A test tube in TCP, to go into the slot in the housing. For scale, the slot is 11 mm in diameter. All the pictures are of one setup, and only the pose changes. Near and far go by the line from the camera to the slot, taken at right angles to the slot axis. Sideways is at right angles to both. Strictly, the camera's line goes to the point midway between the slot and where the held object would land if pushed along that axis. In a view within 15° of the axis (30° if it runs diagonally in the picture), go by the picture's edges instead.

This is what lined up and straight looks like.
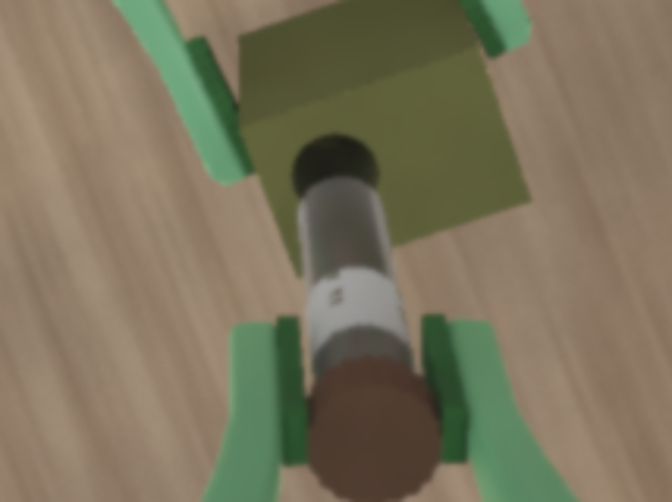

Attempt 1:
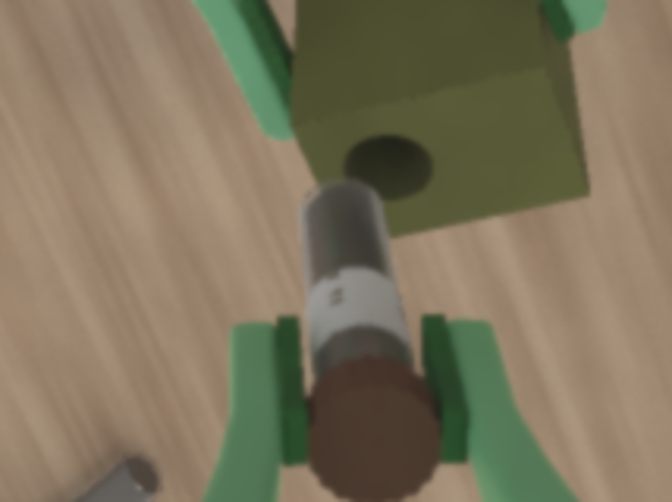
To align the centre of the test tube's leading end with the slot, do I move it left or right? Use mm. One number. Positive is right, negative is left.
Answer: +5.7

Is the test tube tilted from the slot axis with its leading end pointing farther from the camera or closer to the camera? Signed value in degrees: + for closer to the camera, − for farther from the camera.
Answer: -21

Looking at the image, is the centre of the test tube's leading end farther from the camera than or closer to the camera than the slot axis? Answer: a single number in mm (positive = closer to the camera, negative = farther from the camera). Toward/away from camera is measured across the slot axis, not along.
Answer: -0.3
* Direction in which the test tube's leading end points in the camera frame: [0.01, -0.27, 0.96]

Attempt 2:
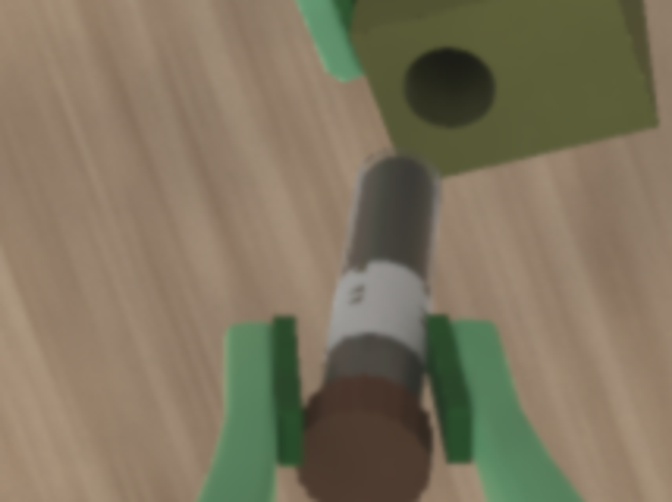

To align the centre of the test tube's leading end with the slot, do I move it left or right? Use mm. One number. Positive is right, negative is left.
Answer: +4.7

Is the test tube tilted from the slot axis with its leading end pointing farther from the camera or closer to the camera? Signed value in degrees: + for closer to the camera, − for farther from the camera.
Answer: -2

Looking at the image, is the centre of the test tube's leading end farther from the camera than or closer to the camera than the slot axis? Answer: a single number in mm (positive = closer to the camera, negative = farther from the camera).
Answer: -8.6
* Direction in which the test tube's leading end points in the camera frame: [0.16, -0.38, 0.91]

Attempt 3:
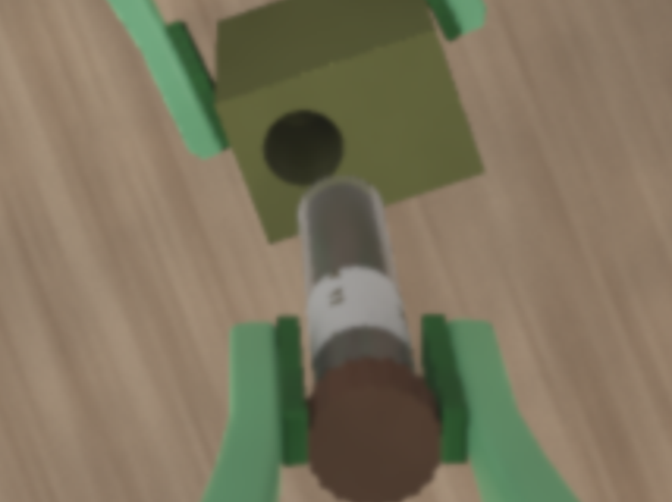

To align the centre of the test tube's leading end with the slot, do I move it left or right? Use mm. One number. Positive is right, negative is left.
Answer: -3.7

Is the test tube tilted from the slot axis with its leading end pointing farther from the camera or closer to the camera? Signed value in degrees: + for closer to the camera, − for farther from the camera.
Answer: 0

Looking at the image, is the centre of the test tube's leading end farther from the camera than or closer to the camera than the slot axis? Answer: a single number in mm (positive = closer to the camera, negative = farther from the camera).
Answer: +3.4
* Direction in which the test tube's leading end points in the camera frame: [0.01, -0.27, 0.96]

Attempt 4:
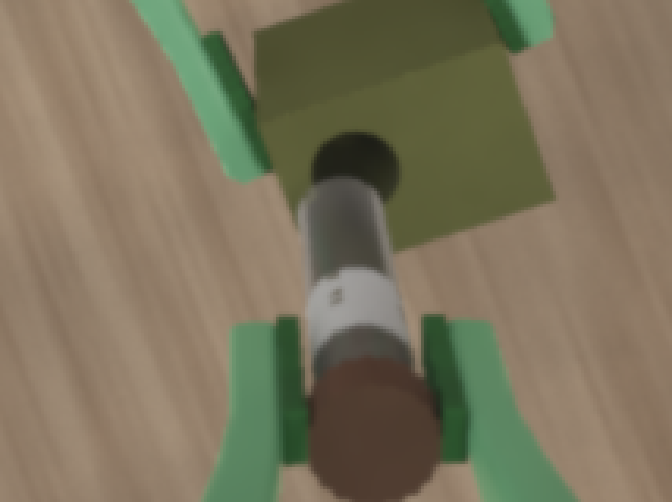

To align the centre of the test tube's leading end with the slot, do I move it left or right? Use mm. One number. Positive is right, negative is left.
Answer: +2.5

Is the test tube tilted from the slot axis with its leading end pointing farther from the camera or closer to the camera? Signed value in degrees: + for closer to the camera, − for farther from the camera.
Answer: 0

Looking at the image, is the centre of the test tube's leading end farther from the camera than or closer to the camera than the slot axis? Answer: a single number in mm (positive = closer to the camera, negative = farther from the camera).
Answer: -1.6
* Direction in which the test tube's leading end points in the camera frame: [0.01, -0.27, 0.96]

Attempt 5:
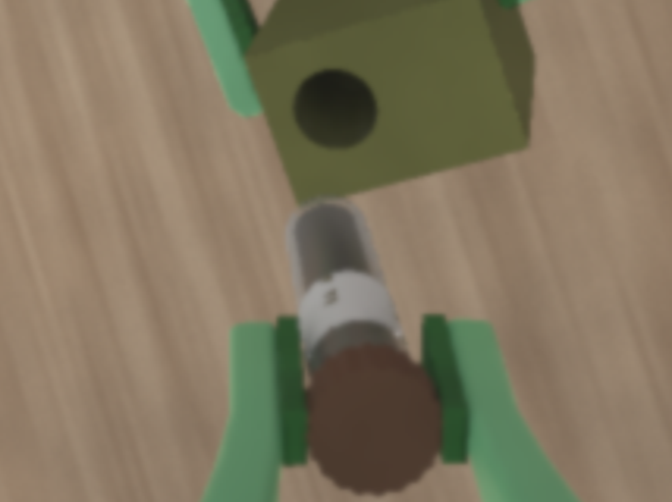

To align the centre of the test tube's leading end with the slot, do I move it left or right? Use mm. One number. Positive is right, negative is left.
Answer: -4.1

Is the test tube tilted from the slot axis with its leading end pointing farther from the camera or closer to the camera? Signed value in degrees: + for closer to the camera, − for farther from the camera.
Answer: -8

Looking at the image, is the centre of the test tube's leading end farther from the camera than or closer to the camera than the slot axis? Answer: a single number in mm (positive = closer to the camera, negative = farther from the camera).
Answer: -7.2
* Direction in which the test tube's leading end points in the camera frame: [-0.03, -0.19, 0.98]

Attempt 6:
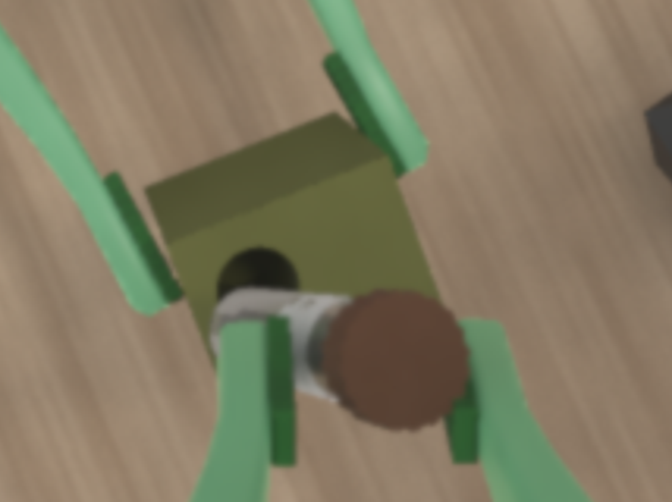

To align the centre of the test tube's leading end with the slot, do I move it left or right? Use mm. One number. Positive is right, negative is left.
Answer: +3.4

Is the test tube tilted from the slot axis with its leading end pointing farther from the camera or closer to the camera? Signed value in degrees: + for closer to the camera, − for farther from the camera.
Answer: -8

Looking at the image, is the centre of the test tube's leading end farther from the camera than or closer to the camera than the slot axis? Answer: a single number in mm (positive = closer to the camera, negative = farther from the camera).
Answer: +2.6
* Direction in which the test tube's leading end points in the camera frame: [-0.26, 0.15, 0.95]

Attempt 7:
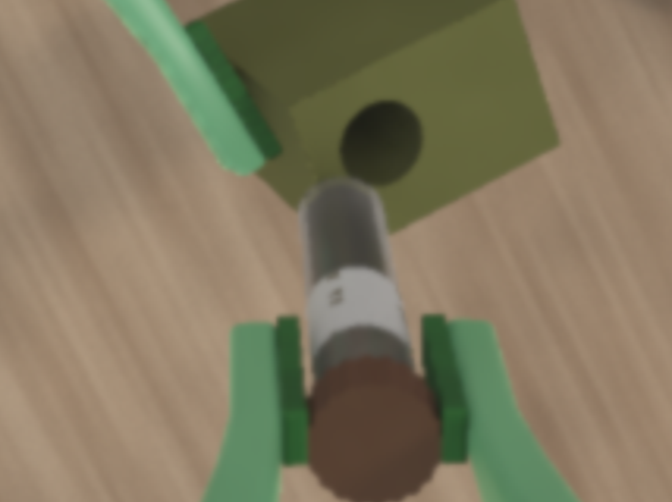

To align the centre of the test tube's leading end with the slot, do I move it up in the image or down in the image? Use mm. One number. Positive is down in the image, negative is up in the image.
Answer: -9.5

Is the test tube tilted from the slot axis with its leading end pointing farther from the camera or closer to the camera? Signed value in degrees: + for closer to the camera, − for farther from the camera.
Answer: -14
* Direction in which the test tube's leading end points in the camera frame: [0.01, -0.27, 0.96]
